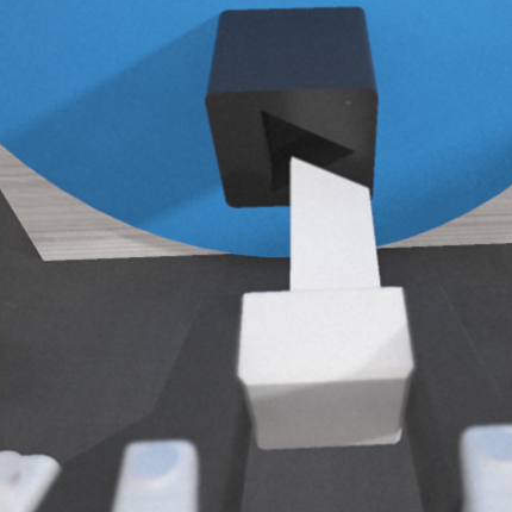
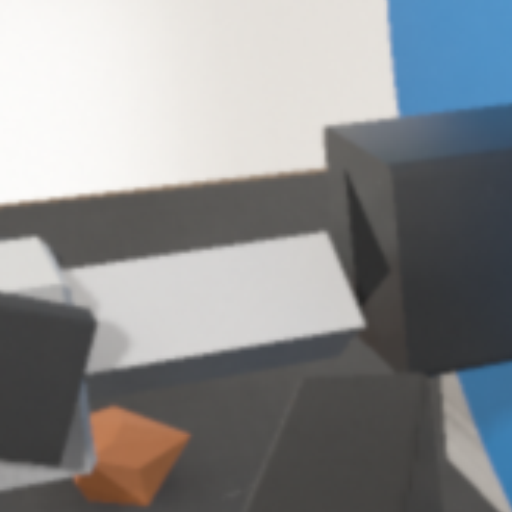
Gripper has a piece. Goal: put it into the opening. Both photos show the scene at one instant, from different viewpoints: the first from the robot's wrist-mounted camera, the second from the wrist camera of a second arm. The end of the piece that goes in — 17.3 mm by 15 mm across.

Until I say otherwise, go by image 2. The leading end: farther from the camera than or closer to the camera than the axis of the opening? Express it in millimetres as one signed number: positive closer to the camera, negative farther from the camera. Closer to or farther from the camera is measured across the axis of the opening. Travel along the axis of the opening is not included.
2.5

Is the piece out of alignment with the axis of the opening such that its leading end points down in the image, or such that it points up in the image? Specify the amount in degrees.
0°

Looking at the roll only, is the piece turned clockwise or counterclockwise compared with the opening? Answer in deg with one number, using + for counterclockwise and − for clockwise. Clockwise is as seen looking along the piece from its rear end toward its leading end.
0

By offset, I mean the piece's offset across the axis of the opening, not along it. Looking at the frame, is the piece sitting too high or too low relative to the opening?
Too low

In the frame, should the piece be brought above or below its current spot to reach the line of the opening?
Above
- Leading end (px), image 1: [319, 190]
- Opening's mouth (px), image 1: [296, 153]
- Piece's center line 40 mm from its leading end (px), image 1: [325, 362]
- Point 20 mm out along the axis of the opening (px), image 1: [296, 225]
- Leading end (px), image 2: [342, 305]
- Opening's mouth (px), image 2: [363, 249]
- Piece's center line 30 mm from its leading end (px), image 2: [104, 344]
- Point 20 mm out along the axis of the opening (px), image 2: [211, 272]
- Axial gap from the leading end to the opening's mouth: 4.6 mm
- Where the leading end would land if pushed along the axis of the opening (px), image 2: [377, 299]
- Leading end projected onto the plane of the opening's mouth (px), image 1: [318, 175]
